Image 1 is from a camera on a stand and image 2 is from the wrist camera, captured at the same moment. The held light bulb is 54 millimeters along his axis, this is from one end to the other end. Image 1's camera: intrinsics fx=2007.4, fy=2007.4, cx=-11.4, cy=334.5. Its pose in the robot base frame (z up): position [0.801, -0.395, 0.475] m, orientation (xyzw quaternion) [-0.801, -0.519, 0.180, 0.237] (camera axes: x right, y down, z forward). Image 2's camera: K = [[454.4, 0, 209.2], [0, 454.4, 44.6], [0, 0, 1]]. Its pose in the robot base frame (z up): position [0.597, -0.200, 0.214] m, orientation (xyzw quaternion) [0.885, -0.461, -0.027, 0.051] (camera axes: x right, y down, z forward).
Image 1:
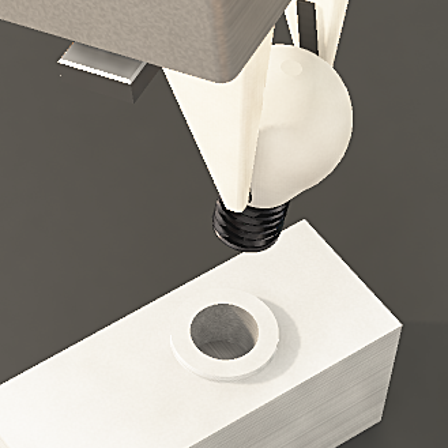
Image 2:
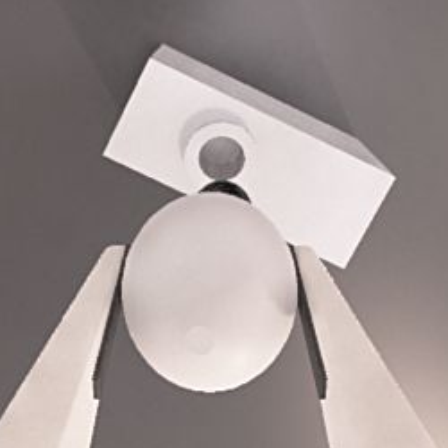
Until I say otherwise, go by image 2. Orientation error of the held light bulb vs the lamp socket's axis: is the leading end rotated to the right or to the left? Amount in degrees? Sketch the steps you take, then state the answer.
Leading end at [222, 208]
50 mm back along its center line: [202, 324]
If it were straight, that would be at [231, 349]
The difference has a component of 27.5 px to the left
At about 5.98 px/mm, that's 27.5 / 5.98 = 4.6 mm
Its tail end leans asin(4.6 / 50) = 5° that way, so its leading end points to the right
So: 5° right

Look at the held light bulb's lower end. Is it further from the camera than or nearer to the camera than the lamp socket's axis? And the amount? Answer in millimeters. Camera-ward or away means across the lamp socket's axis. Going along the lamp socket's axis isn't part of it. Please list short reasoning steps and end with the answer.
Image 2: leading end at [222, 208], lamp socket at [221, 158]
Image 1: leading end at [245, 227], lamp socket at [224, 331]
Let g be the gap along the axis, d the offset away from image 2's camera, and s the offset to the right in image 2
s ≈ -0.7 mm
In image 2 it looks 13.3 mm out along the axis: 0.35 g + 0.94 d + 0.01 s = 13.3
In image 1 it looks 25.2 mm out along the axis: 0.57 g + 0.27 d - 0.77 s = 25.2
Solving: g = 44.4 mm, d = -2.4 mm
So: 2.4 mm nearer

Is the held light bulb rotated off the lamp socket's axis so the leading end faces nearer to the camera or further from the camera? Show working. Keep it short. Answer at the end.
Leading end at [222, 208]
50 mm back along its center line: [202, 324]
If it were straight, that would be at [231, 349]
The difference has a component of 24.5 px nearer to the camera
At about 5.5 px/mm, that's 24.5 / 5.5 = 4.5 mm
Its tail end leans asin(4.5 / 50) = 5° that way, so its leading end points further from the camera
So: further
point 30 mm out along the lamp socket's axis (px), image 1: [231, 261]
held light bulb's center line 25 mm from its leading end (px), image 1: [265, 157]
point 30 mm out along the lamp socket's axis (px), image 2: [224, 194]
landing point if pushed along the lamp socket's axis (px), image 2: [219, 152]
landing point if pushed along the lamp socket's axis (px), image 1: [234, 333]
